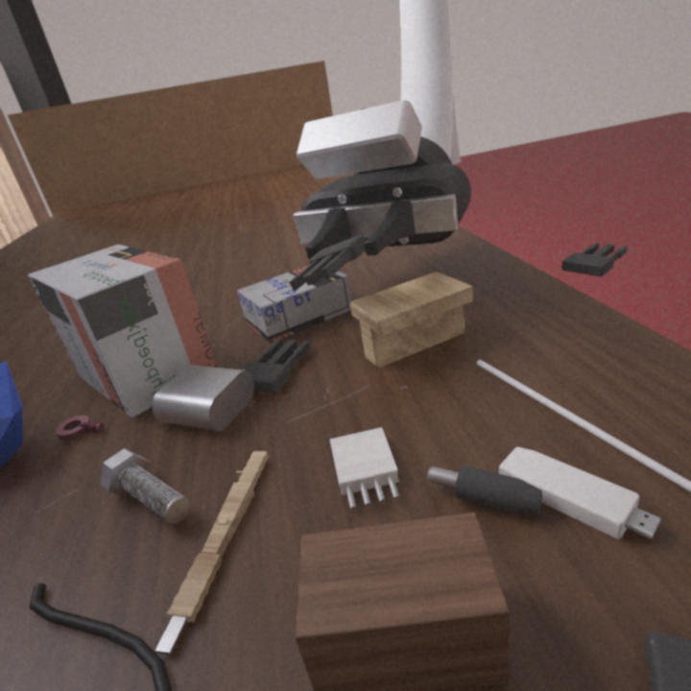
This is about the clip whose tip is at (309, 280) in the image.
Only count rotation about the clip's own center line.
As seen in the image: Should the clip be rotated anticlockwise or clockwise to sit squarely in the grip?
clockwise
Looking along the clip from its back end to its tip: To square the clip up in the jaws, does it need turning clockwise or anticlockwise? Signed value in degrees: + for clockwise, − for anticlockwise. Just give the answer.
-15.1
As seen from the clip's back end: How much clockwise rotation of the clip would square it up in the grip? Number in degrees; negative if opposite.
-15.1
